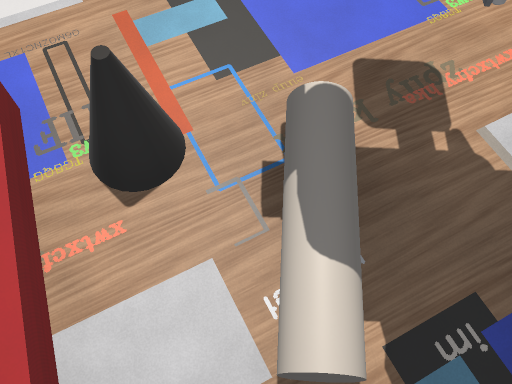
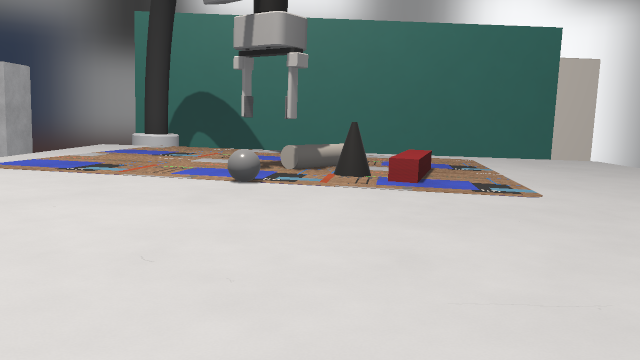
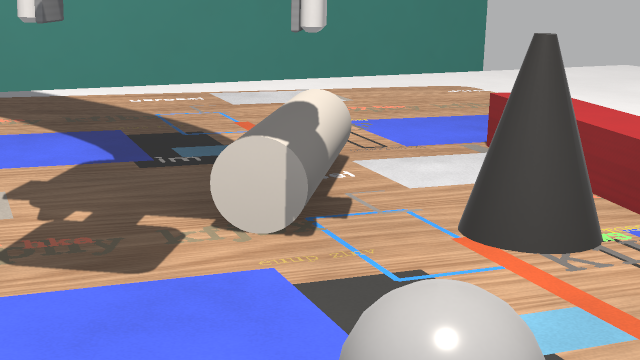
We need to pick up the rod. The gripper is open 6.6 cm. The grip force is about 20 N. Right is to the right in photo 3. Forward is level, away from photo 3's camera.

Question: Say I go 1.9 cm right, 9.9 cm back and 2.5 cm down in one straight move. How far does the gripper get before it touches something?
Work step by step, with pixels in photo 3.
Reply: Path of the gripper's tip: [172, 26] to [192, 219]
Height above the table: 6.1 cm to 3.6 cm
Nothing is in the way.
Answer: All the way
